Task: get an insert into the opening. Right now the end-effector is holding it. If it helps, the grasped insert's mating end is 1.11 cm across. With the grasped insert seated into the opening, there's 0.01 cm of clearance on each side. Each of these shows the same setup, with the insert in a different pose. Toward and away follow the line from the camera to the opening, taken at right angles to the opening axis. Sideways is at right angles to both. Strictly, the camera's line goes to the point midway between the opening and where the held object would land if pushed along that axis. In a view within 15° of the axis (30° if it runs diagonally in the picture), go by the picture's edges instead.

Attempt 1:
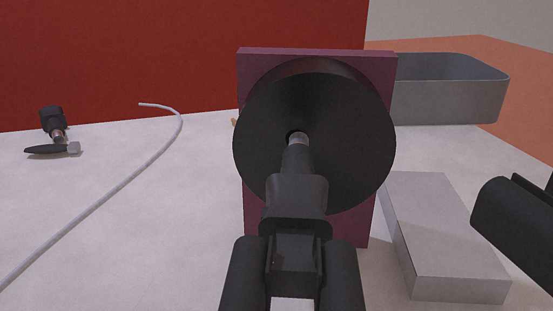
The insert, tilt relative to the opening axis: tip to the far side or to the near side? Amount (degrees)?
0°

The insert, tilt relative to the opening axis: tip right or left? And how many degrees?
0°

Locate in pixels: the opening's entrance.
(295, 139)

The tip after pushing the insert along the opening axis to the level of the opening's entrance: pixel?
(298, 139)

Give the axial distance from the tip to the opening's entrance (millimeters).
1.4

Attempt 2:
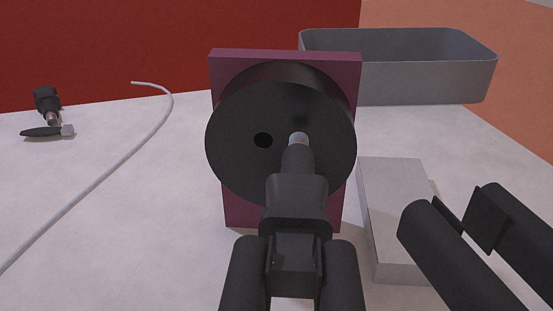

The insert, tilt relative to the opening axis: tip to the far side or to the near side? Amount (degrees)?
6° to the far side

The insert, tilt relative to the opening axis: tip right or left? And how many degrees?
0°

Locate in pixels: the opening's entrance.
(263, 140)

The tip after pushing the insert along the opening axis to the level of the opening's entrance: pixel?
(299, 130)

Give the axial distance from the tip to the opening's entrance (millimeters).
11.2

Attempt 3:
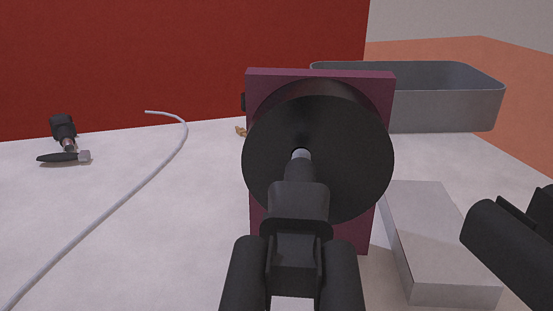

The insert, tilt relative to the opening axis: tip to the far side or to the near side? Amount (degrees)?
6° to the far side

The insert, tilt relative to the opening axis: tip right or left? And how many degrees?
1° right

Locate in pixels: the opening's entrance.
(300, 155)

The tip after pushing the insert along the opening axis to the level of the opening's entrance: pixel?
(301, 148)

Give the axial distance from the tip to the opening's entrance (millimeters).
11.0

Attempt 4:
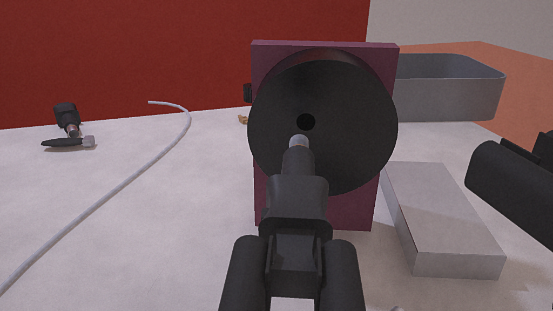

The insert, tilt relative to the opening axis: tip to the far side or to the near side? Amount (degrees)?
0°

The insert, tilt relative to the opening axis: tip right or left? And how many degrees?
0°

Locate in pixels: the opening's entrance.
(305, 122)

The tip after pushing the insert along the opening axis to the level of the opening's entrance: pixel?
(299, 126)

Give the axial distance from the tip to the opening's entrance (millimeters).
23.5

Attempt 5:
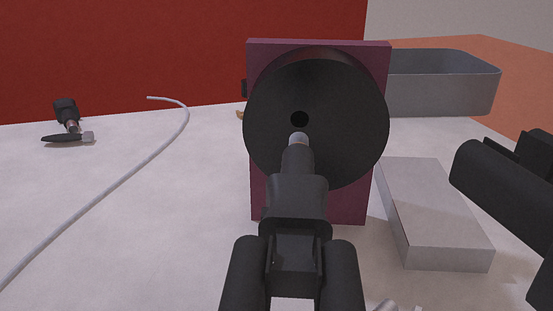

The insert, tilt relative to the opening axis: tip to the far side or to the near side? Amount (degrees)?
0°

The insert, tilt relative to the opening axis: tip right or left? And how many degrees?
0°

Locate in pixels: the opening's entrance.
(299, 119)

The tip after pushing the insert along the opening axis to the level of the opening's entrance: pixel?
(299, 119)

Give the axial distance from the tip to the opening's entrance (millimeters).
28.8

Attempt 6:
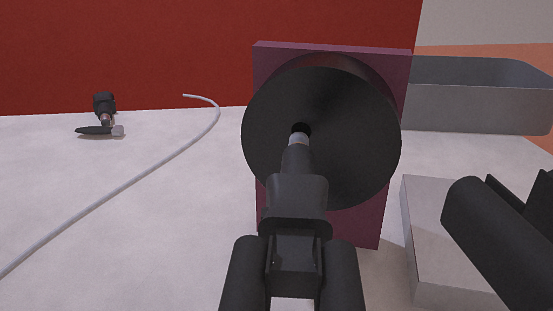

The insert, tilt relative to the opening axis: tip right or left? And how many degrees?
9° left

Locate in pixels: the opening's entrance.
(300, 131)

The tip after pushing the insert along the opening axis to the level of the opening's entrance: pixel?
(301, 134)

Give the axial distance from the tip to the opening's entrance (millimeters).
7.4

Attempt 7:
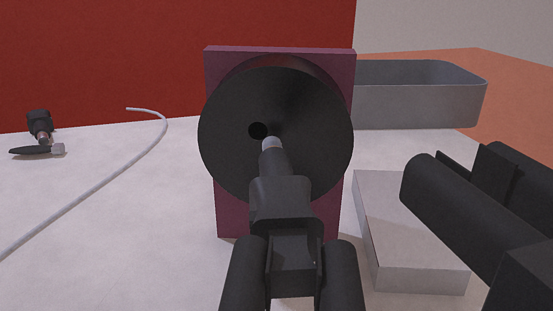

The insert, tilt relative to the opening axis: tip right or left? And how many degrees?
8° left

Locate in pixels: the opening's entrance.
(257, 131)

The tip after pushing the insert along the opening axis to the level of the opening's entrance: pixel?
(273, 136)

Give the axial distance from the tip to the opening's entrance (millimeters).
11.0

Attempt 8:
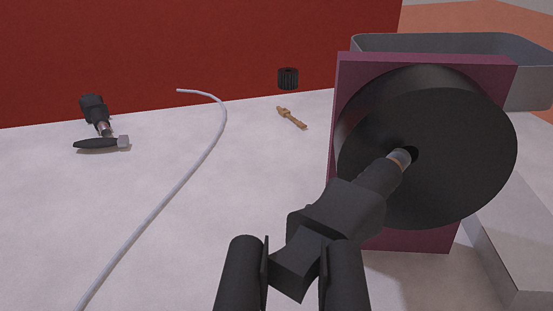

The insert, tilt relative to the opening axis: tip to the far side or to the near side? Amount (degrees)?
20° to the far side

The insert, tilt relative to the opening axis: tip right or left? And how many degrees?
27° right

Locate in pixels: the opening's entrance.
(407, 155)

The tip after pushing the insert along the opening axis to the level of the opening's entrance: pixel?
(399, 153)

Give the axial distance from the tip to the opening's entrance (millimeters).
4.3
